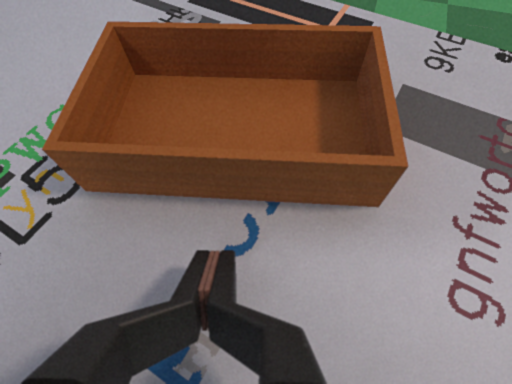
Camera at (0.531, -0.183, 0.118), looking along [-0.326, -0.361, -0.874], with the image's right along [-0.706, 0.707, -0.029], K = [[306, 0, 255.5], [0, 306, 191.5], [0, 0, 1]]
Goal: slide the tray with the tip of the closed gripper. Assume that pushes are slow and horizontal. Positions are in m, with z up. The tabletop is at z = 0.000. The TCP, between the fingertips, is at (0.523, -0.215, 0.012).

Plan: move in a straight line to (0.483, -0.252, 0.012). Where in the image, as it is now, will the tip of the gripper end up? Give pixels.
(229, 144)

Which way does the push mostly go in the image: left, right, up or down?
up

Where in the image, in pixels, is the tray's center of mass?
(235, 115)

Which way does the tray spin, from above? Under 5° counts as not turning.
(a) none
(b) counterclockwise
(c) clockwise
a
